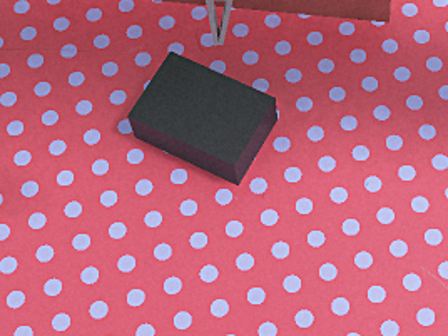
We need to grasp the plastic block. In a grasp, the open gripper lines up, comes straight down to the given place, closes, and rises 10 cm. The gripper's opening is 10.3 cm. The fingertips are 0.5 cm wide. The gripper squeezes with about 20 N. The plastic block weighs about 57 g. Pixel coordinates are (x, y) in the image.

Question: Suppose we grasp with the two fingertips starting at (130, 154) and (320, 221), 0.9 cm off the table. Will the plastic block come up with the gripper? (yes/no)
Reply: no
